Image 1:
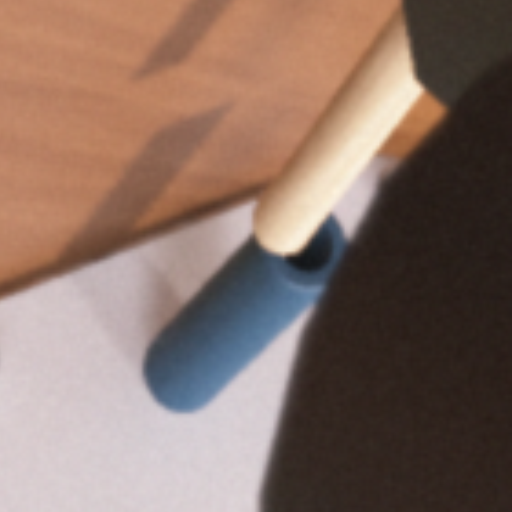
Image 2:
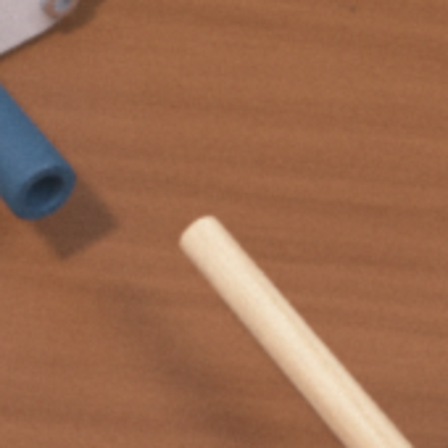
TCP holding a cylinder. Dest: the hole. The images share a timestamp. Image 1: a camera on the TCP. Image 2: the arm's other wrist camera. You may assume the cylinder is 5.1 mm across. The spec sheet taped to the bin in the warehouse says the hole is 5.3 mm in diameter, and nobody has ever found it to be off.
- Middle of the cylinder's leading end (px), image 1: x=280, y=222
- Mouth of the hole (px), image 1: x=306, y=243
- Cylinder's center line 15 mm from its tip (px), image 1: x=340, y=141
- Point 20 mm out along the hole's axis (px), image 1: x=389, y=159
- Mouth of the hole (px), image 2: x=45, y=193
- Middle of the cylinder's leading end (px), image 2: x=199, y=234
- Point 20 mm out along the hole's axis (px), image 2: x=136, y=304
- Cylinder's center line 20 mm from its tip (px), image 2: x=304, y=359
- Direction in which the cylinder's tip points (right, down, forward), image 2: [-0.62, -0.62, 0.48]
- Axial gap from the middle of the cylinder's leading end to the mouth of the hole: 17.0 mm
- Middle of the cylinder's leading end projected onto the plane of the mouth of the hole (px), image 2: x=119, y=144
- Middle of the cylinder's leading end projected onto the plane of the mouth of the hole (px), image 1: x=214, y=292
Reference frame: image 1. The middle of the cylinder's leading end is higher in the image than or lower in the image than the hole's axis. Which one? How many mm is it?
Lower, 5.6 mm
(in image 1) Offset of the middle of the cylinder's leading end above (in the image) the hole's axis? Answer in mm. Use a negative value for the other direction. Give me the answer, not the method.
-5.6
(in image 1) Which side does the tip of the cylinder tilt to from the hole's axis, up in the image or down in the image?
Down
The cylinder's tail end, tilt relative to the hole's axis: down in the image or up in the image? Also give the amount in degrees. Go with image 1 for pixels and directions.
Up, 3.5 degrees
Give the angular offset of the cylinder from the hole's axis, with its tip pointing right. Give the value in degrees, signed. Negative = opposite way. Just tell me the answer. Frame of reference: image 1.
1.7
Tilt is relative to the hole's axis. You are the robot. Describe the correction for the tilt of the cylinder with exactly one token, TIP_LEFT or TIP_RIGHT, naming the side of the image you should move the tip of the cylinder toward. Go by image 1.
TIP_LEFT
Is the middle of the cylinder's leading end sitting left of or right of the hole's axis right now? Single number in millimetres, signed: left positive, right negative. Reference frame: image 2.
-10.0
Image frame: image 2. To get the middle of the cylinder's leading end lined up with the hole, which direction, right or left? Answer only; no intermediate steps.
Left
